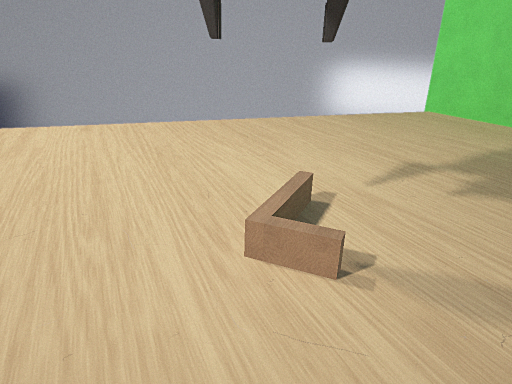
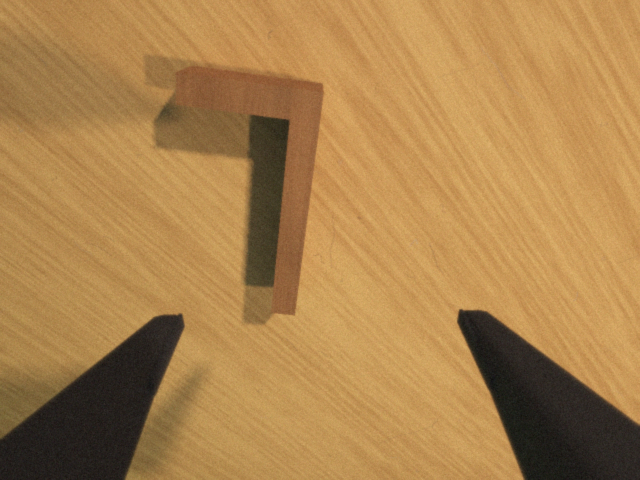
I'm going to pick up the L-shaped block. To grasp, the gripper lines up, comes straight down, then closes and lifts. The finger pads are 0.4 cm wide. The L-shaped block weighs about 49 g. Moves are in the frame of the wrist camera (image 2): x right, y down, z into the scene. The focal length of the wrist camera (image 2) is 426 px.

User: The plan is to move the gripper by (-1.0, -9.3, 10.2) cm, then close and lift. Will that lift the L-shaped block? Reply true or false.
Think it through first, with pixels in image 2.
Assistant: Open fingertips: (228, 96) and (371, 94)
Their height above the table: 1.6 cm
Way in: a finger hits the L-shaped block at (222, 105).
Answer: false

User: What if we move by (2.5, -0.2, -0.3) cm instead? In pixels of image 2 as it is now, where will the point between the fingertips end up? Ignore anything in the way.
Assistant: (418, 311)

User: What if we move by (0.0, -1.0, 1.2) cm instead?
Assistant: (320, 275)

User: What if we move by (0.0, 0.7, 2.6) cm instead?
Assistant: (320, 325)

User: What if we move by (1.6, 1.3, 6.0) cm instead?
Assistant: (360, 321)

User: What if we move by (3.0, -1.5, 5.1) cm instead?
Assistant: (398, 254)

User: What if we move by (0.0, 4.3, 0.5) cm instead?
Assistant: (320, 471)

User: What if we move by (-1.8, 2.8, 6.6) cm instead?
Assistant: (277, 356)

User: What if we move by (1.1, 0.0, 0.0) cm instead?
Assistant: (362, 317)
